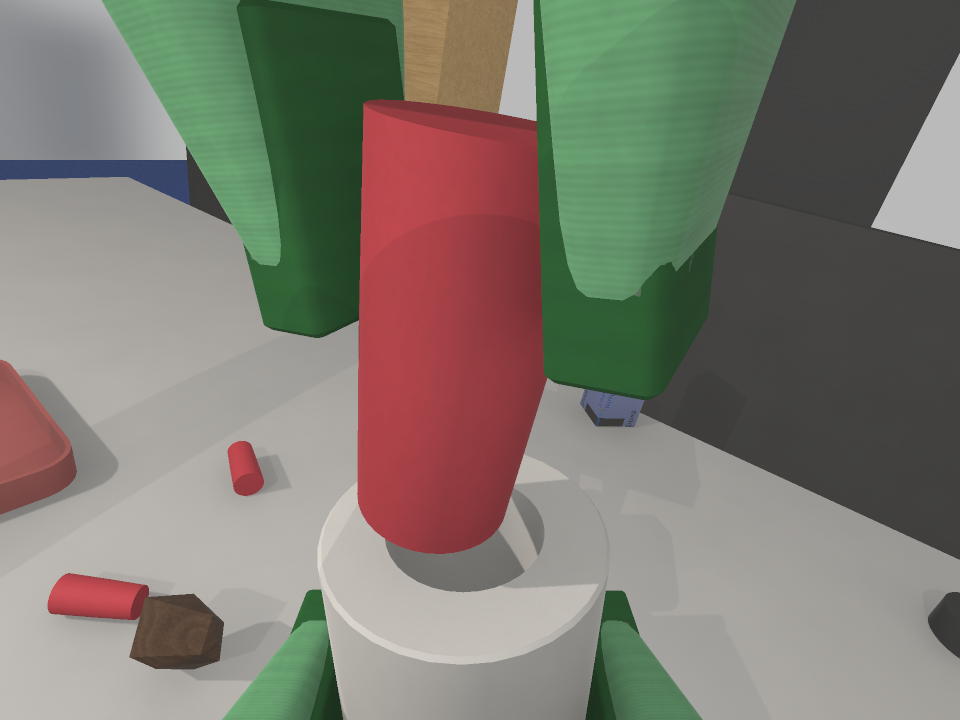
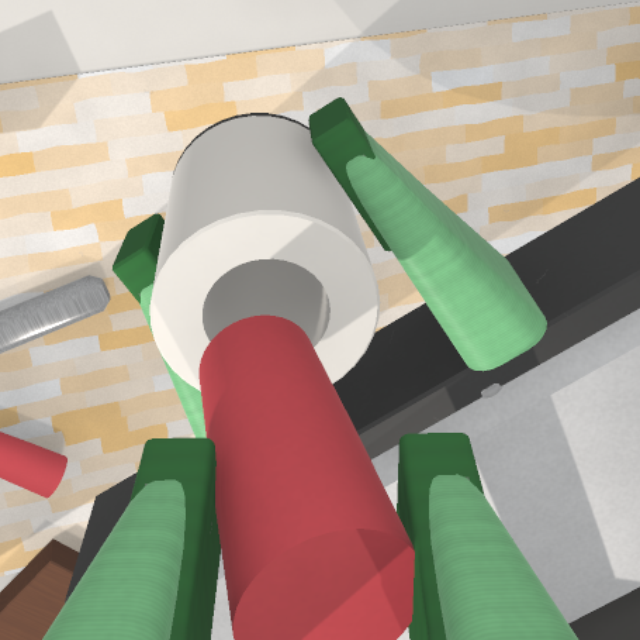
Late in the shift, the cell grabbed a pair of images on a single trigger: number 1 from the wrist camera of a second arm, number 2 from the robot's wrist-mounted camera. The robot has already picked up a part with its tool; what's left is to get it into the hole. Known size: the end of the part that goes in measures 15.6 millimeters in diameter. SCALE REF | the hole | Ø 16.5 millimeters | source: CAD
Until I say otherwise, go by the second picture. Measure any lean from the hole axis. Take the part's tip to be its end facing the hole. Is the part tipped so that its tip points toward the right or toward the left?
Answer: Its tip points toward the left.

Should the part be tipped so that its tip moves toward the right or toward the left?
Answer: Its tip should move toward the right.

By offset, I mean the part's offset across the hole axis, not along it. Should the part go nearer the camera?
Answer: Yes

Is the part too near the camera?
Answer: No

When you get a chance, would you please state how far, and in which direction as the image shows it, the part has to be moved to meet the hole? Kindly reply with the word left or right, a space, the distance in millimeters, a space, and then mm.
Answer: right 1.6 mm

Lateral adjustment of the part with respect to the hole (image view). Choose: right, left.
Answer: Right

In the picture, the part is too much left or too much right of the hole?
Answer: Too much left
